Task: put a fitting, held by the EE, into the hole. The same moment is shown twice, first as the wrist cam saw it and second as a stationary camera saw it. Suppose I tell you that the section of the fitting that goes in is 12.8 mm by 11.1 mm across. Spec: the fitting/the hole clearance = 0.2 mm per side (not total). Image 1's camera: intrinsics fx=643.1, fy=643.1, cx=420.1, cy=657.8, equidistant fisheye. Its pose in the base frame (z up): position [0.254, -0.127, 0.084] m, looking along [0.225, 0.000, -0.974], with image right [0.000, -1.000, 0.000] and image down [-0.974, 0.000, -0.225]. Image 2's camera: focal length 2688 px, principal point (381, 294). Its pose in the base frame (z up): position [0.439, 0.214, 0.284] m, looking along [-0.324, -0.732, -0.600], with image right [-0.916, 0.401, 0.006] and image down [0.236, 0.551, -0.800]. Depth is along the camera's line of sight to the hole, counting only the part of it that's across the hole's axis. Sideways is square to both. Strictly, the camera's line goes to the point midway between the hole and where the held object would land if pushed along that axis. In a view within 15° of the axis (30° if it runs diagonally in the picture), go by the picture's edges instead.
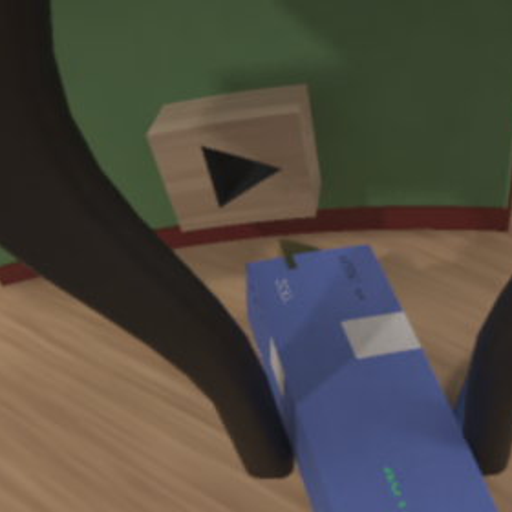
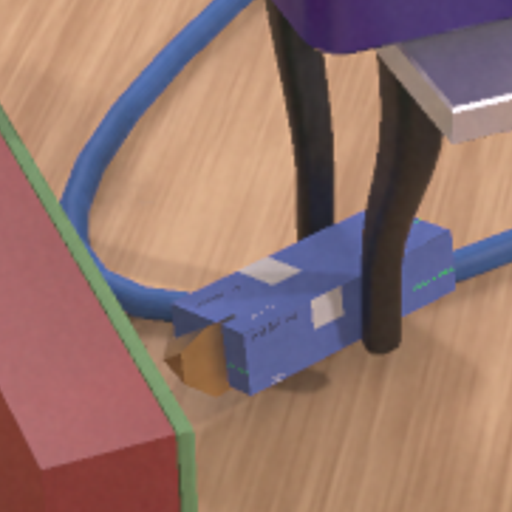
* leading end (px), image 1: (293, 250)
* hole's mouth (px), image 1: (233, 174)
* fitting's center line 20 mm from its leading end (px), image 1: (330, 339)
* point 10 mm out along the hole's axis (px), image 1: (222, 210)
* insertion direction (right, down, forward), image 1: [0.00, -0.97, 0.23]
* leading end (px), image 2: (176, 366)
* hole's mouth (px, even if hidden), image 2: (125, 377)
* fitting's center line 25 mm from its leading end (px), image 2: (290, 308)
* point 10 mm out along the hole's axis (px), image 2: (186, 361)
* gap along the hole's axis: 11.5 mm
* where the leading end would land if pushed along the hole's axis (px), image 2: (108, 383)
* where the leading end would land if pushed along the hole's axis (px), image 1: (301, 207)
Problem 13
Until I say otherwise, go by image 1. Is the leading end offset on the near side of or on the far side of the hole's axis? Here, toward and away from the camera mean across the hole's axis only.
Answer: far side
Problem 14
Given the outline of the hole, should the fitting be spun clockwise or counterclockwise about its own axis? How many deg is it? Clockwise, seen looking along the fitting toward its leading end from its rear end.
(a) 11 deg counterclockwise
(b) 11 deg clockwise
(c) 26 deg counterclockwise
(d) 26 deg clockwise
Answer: a
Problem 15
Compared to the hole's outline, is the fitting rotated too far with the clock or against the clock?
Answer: with
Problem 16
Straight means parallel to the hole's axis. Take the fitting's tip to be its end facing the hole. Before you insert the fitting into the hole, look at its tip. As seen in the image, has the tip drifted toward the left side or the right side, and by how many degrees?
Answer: The left side, 21 degrees
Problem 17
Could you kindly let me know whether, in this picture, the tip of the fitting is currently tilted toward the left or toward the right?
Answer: The tip is tilted toward the left.
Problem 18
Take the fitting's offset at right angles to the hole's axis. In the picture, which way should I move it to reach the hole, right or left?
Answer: left
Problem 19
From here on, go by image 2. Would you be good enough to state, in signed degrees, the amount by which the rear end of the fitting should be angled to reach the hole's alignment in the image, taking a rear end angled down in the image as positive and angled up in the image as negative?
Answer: +10°
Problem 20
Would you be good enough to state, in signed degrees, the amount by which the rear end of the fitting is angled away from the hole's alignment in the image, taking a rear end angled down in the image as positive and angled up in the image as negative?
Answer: -10°
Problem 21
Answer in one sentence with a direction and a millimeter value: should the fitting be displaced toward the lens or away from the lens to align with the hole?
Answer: It should be displaced 12.9 mm toward the lens.
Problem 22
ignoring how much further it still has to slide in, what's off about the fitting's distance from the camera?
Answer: it's too far
